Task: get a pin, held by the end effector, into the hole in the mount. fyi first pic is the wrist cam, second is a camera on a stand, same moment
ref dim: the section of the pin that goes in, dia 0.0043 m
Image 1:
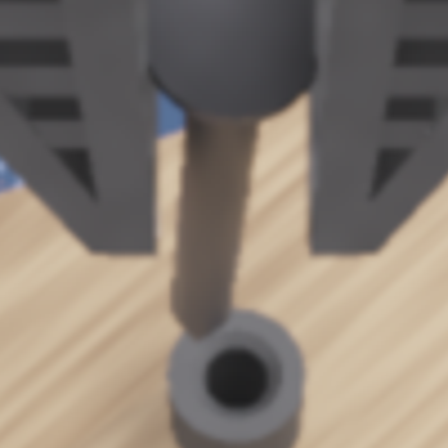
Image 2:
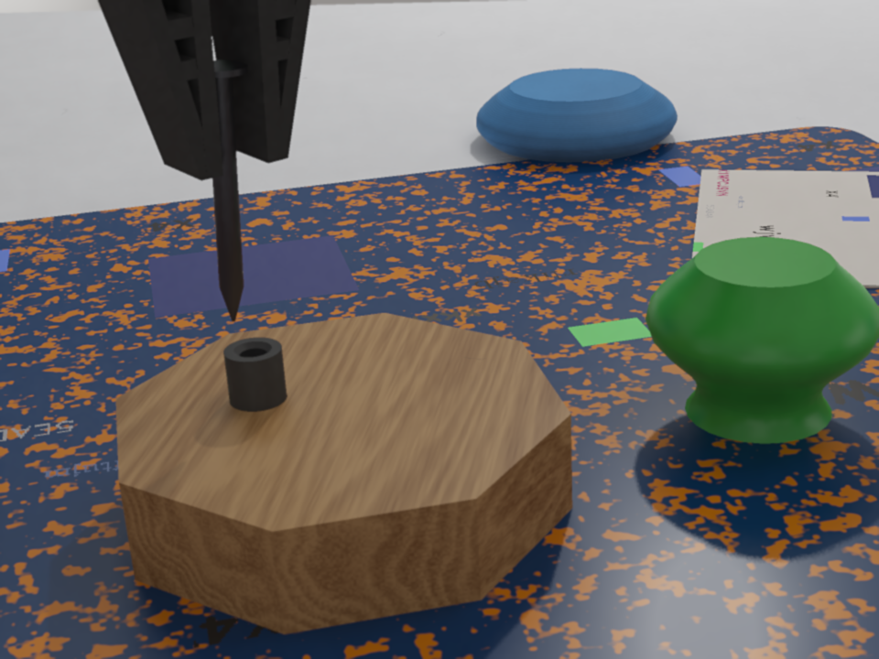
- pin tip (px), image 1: x=196, y=337
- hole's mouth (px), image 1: x=236, y=374
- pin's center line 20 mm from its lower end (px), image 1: x=210, y=223
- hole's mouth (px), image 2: x=252, y=349
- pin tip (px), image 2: x=233, y=321
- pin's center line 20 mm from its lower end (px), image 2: x=227, y=210
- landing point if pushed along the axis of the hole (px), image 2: x=237, y=353
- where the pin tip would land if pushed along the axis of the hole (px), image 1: x=198, y=367
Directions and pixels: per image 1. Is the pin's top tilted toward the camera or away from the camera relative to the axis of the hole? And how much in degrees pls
0.2 degrees toward
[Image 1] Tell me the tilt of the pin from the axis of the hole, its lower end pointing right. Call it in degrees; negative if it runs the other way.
-3.5
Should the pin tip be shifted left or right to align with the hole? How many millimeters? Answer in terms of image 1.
2.8 mm right
